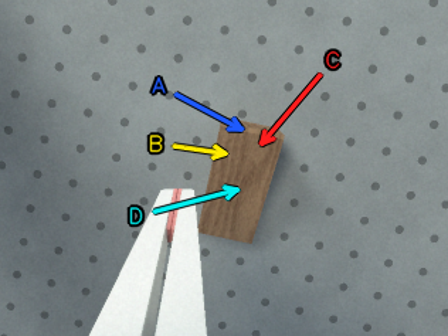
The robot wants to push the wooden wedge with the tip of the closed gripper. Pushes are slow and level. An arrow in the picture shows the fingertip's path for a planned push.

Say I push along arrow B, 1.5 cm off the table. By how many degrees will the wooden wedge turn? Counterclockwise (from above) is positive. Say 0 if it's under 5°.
-11
